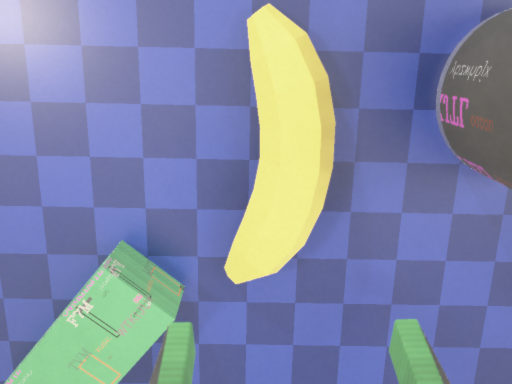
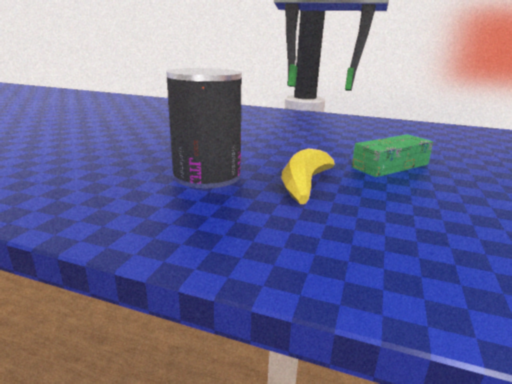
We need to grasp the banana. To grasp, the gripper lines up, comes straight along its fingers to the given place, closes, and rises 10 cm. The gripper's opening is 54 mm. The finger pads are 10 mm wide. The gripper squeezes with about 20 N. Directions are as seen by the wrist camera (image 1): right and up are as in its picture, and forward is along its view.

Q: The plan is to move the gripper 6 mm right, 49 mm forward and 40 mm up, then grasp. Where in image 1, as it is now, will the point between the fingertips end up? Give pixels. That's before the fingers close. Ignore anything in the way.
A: (298, 191)

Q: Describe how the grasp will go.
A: The fingers miss it, and close on air.

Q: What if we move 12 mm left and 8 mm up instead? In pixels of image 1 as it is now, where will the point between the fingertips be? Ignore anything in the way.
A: (247, 306)

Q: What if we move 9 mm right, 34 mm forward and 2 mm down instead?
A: (312, 310)

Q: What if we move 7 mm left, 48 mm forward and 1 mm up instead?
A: (263, 295)
